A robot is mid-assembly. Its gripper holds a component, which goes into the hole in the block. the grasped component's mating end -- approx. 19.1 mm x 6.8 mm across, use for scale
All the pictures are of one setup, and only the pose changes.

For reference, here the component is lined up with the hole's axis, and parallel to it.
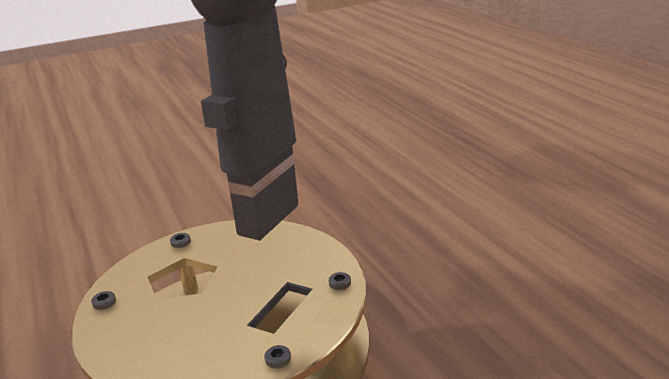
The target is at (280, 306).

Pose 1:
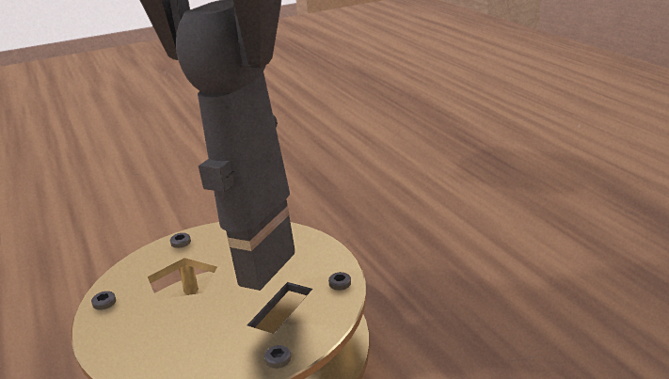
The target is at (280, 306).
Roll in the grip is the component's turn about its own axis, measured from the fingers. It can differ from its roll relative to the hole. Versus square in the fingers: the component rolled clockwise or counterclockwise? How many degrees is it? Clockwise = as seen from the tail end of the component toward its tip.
0 degrees

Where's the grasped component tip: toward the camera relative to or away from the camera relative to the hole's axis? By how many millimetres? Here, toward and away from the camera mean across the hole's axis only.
away, 2.2 mm

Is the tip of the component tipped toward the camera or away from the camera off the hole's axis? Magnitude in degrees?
toward, 2 degrees

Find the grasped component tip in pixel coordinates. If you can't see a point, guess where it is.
(268, 269)

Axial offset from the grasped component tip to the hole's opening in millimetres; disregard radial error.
11.5 mm

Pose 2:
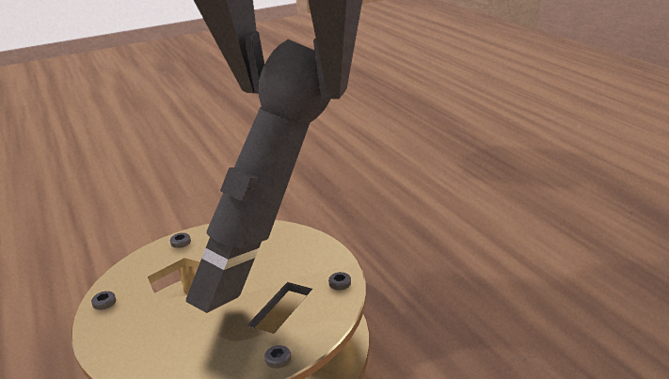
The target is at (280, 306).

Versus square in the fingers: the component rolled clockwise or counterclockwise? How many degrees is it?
counterclockwise, 4 degrees

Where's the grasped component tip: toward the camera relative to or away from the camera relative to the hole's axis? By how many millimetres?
toward, 0.2 mm

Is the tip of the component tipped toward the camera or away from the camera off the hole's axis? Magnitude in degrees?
toward, 11 degrees

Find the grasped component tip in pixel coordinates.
(213, 299)

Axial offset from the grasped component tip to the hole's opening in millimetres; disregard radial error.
7.0 mm

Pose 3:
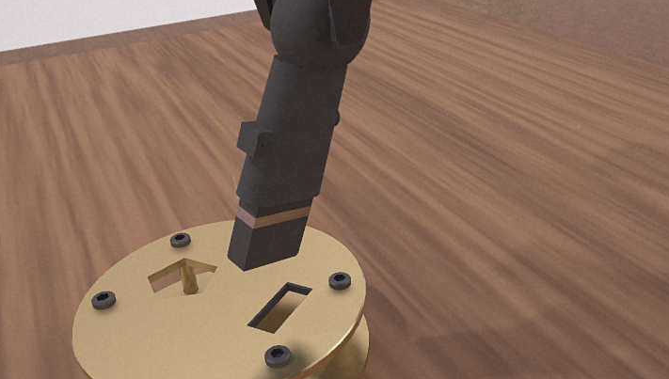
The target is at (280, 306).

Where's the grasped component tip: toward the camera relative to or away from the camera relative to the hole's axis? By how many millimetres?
toward, 3.3 mm

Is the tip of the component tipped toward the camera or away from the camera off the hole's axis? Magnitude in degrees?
toward, 1 degree

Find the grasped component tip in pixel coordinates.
(263, 257)

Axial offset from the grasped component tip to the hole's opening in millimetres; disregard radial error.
19.6 mm

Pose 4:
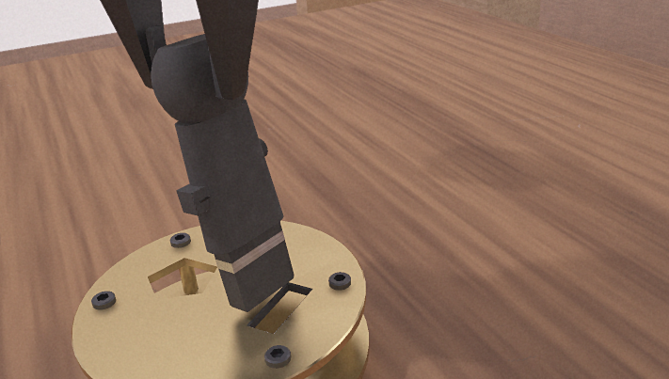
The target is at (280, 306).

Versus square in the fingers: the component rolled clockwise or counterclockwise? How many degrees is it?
clockwise, 12 degrees

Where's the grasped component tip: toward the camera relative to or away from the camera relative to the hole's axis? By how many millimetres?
away, 3.3 mm

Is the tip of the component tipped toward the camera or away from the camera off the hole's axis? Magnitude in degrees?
toward, 7 degrees

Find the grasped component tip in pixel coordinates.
(263, 292)

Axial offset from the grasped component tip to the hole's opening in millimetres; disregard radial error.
3.3 mm

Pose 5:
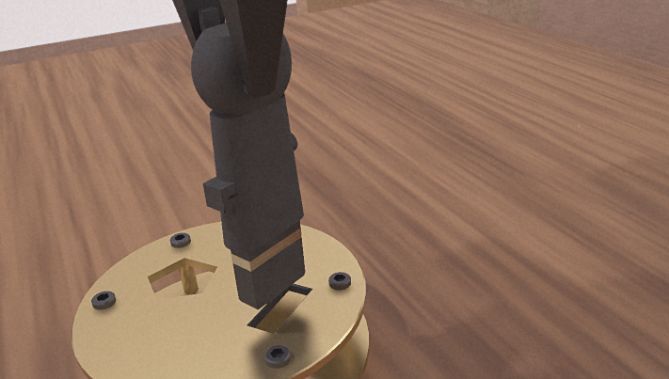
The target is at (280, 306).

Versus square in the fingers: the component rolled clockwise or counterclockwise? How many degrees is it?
counterclockwise, 16 degrees

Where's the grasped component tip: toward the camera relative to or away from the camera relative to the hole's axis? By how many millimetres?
toward, 1.7 mm

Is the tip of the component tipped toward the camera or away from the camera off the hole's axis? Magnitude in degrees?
0 degrees

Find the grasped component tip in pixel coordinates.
(273, 288)

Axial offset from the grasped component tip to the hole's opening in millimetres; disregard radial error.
8.0 mm

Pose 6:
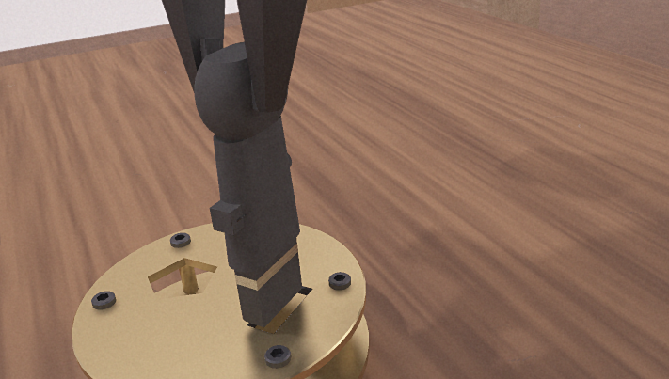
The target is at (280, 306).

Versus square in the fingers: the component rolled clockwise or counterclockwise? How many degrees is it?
counterclockwise, 14 degrees

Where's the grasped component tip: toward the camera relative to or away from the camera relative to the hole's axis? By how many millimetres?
toward, 1.4 mm

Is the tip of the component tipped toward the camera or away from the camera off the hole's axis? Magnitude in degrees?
0 degrees

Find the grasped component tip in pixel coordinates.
(273, 304)

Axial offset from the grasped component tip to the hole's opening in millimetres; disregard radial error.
2.1 mm

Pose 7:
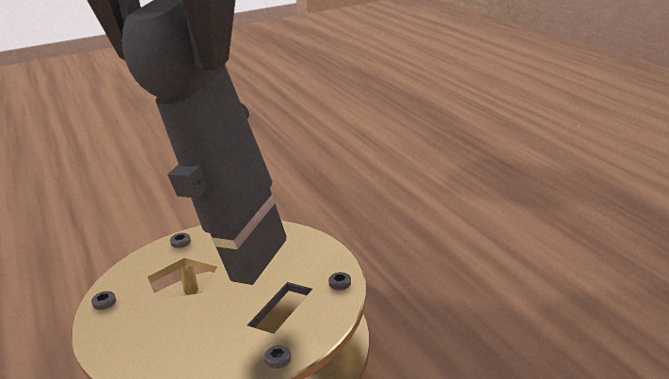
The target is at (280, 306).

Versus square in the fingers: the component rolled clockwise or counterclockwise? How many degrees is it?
0 degrees

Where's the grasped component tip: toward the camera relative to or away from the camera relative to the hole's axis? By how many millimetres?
away, 0.8 mm

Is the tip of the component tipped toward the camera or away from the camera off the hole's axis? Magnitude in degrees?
away, 4 degrees

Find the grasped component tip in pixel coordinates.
(260, 260)

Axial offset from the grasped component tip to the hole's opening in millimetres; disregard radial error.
15.9 mm
